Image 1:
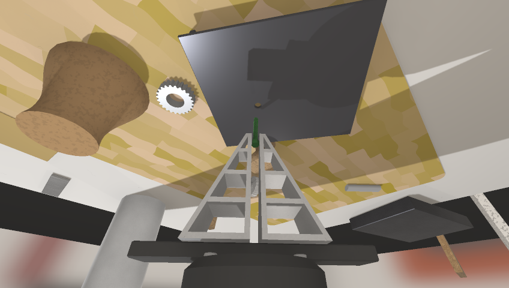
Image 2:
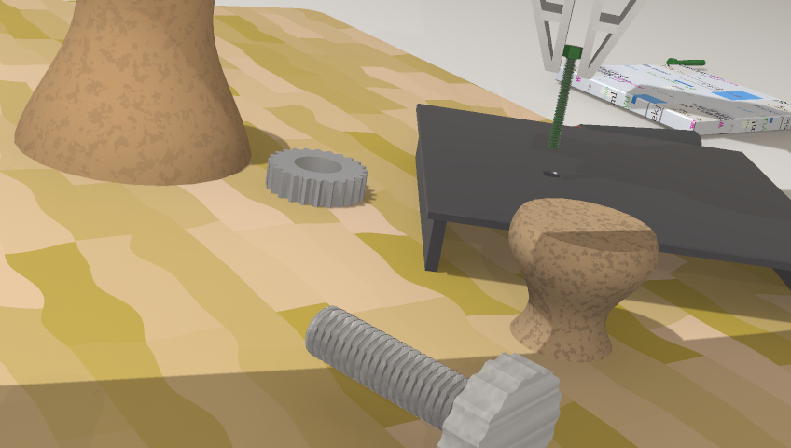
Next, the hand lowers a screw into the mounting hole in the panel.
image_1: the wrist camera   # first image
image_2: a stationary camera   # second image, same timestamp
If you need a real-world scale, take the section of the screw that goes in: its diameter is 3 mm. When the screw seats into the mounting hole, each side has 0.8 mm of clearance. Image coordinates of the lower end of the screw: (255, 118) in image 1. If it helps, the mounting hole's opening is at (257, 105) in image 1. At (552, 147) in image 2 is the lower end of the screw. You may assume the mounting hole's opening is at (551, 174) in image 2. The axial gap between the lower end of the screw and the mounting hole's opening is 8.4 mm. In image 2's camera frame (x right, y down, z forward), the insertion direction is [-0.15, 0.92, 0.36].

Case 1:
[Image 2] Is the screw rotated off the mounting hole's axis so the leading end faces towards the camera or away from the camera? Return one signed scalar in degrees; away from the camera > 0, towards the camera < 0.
-6.9

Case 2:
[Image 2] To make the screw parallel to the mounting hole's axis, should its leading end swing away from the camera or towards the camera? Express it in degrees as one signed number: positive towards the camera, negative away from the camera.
-6.9

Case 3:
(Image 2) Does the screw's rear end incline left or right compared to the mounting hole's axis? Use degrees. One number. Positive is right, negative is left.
-0.6

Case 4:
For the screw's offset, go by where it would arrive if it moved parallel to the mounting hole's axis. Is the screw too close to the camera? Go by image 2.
Yes.

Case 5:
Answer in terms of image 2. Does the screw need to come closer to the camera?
No.

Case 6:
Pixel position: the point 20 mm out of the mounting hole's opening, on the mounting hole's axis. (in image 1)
(257, 126)

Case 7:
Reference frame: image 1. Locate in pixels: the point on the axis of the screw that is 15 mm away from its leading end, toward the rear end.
(255, 132)

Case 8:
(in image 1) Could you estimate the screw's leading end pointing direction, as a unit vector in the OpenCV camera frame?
[0.02, -0.69, 0.73]

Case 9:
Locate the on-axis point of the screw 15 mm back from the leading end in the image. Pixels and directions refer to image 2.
(564, 90)

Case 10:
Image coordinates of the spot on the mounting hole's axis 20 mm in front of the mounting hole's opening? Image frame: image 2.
(567, 101)

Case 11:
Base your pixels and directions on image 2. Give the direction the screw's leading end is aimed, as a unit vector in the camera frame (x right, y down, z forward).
[-0.17, 0.96, 0.24]

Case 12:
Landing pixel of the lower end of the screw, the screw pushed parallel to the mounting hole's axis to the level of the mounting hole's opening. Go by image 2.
(546, 178)

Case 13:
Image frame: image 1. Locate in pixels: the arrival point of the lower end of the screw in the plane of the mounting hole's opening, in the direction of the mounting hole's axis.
(256, 110)
